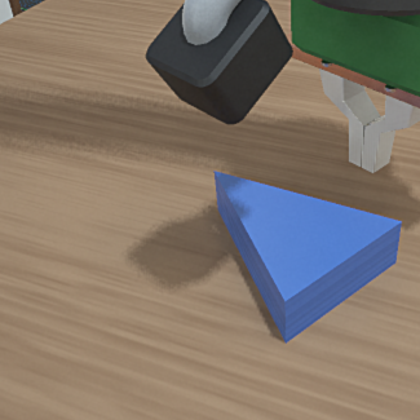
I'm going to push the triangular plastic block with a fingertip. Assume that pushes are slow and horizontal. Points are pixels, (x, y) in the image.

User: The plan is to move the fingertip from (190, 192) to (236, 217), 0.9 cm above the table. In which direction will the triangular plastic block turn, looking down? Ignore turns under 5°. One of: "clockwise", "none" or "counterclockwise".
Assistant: clockwise
